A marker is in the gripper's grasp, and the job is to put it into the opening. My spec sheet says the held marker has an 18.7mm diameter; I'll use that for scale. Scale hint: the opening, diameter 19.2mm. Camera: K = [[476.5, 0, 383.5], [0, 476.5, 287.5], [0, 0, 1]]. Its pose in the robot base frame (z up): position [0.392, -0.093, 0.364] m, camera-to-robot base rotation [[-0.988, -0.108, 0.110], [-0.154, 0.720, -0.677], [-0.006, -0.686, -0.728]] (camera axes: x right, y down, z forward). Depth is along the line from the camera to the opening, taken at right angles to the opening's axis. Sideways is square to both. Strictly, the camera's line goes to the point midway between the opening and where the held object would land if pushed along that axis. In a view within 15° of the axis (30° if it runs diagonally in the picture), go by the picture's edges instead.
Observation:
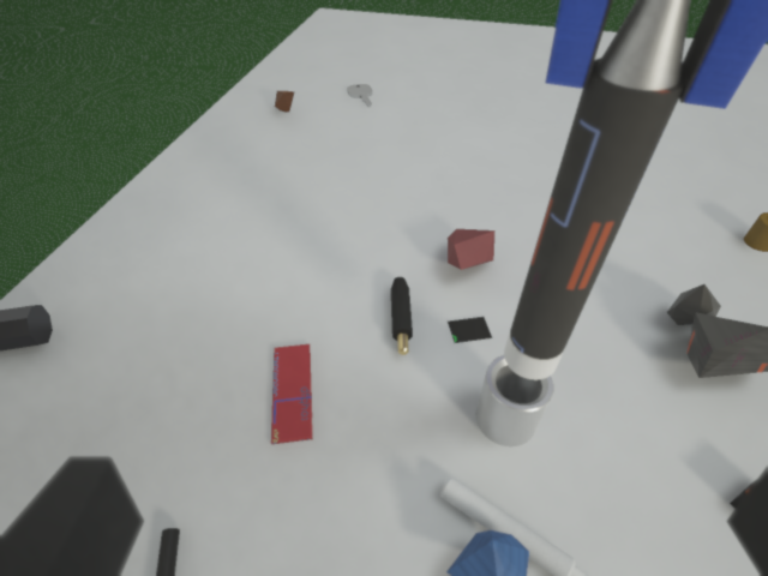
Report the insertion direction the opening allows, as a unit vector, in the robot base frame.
[0.00, 0.00, -1.00]

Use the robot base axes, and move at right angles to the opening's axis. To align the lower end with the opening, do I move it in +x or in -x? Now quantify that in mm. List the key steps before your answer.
Move right ≈ -0.7 mm, along [-0.95, 0.32, 0.00]
Move away from the camera ≈ 8.3 mm, along [-0.32, -0.95, 0.00]
x: -0.7 × -0.95 + 8.3 × -0.32 = -2.0 mm
=> 2.0 mm -x

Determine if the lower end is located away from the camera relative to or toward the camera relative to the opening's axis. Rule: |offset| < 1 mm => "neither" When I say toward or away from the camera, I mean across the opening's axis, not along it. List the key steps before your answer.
Lower end at (529, 358), opening at (519, 380)
Gap along the axis ≈ 26.6 mm
Pushed straight in, it lands at (515, 397)
Its miss has a component of 17.0 px toward the camera
Scale that way ≈ 2.04 px/mm
Offset = 17.0 / 2.04 = 8.3 mm
=> Toward

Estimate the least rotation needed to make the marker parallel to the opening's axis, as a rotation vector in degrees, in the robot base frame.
[0, 0, 0]
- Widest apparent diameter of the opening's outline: 49 px
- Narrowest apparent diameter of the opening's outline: 38 px
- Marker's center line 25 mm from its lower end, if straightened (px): (546, 313)
